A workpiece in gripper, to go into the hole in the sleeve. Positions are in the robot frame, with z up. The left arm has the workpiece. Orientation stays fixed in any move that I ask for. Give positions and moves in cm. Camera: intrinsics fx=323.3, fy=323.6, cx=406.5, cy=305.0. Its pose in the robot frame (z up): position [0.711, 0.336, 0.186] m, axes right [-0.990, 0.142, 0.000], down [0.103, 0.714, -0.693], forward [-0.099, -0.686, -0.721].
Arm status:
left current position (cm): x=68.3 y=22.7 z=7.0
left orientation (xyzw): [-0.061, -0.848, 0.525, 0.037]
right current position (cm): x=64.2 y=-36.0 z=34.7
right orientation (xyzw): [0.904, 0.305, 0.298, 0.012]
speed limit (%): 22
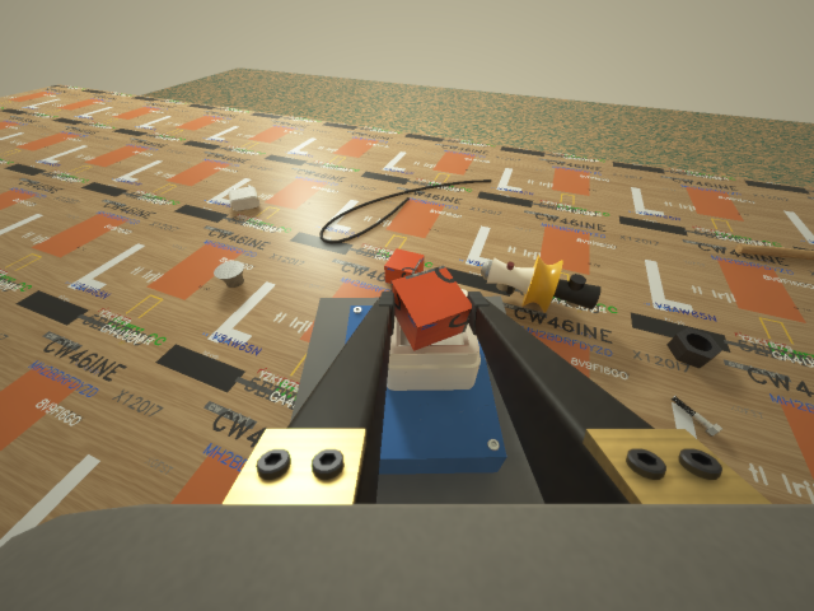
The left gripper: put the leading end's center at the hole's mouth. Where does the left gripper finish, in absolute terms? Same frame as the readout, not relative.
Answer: x=68.0 y=22.4 z=6.6

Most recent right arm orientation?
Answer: [0.904, 0.305, 0.298, 0.012]
